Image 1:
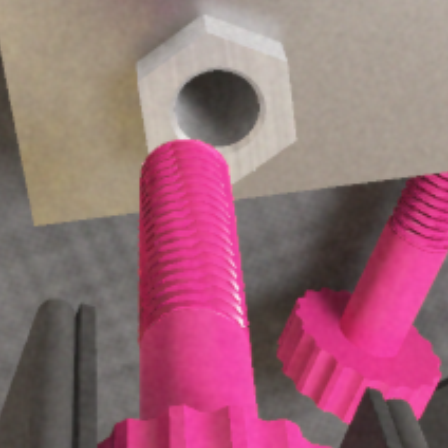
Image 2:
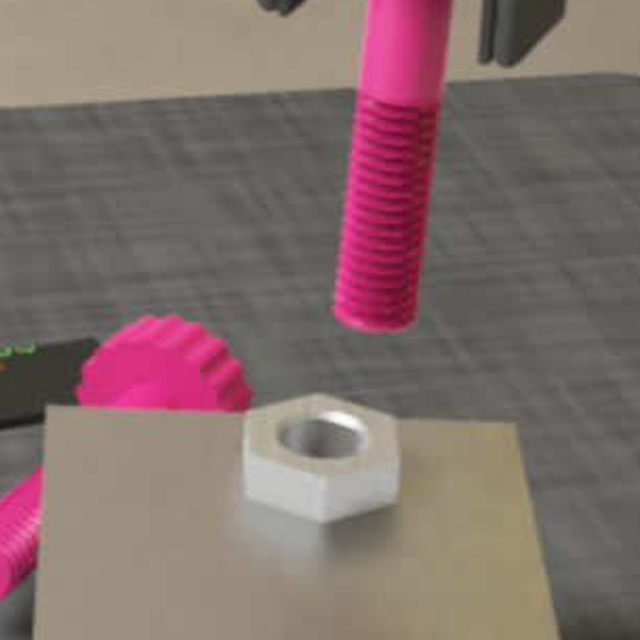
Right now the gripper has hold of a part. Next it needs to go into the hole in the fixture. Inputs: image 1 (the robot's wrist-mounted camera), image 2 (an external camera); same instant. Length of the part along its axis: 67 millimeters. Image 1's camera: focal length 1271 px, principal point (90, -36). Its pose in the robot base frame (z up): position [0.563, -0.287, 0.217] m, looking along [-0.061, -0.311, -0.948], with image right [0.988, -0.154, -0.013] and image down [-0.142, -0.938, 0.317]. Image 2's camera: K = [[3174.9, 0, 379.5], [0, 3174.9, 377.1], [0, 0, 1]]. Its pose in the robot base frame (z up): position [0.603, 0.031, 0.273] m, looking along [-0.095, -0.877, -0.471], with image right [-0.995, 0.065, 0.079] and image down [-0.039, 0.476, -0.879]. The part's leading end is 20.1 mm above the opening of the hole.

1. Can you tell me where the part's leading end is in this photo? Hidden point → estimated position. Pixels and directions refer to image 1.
(184, 175)

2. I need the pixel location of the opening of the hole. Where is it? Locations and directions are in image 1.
(217, 111)

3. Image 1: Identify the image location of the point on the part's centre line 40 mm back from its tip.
(196, 394)

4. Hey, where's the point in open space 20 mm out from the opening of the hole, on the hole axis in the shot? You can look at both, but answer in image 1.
(230, 177)

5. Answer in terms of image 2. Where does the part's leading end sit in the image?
(374, 316)

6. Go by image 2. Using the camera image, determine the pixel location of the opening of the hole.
(322, 434)

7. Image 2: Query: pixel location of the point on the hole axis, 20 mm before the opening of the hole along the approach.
(332, 311)

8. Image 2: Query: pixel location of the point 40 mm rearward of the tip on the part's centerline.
(406, 46)

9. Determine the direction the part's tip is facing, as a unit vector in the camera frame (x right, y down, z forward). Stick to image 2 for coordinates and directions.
[-0.11, 0.91, 0.39]

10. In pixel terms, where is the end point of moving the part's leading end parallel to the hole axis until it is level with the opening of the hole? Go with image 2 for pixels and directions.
(363, 440)

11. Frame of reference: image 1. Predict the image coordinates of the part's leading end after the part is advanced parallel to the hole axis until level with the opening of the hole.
(176, 109)

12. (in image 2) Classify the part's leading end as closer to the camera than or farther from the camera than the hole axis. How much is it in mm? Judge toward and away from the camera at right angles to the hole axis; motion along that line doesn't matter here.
Closer, 1 mm

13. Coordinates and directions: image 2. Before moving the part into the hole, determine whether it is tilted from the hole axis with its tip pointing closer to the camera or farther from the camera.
Closer

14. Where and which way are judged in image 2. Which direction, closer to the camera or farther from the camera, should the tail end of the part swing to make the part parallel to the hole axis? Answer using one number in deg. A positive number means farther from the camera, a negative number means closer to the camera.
-5

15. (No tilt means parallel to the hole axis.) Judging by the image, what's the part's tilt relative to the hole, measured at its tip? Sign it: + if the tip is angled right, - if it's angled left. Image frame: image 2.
-2°

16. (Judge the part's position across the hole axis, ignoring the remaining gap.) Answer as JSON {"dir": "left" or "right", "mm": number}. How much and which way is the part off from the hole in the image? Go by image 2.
{"dir": "right", "mm": 6}
